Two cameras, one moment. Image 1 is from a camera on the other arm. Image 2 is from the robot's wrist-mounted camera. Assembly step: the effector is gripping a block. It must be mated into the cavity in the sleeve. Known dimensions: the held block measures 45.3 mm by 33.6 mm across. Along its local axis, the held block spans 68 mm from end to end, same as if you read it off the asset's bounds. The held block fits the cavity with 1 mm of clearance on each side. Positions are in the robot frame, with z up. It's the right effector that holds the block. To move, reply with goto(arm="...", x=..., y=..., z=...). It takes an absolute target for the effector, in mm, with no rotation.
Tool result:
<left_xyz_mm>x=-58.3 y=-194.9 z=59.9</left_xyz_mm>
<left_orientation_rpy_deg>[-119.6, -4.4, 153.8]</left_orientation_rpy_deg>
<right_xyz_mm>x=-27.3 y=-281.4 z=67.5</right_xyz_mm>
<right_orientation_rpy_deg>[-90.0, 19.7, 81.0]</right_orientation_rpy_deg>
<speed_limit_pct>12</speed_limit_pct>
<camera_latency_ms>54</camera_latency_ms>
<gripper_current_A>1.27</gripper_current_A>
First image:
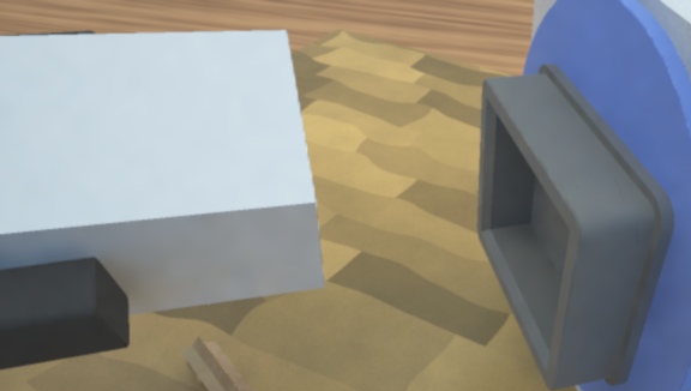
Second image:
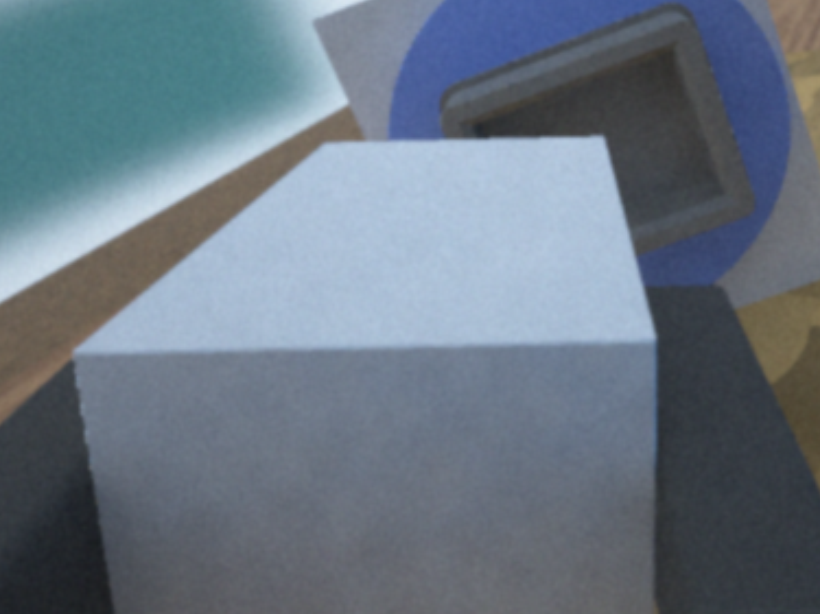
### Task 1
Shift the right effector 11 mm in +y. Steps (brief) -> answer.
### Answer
Now at x=-27.3 y=-281.4 z=67.5
Move by x=0.0 y=11.0 z=0.0
x: -27.3 + 0.0 = -27.3
y: -281.4 + 11.0 = -270.4
z: 67.5 + 0.0 = 67.5
Answer: goto(arm="right", x=-27.3, y=-270.4, z=67.5)
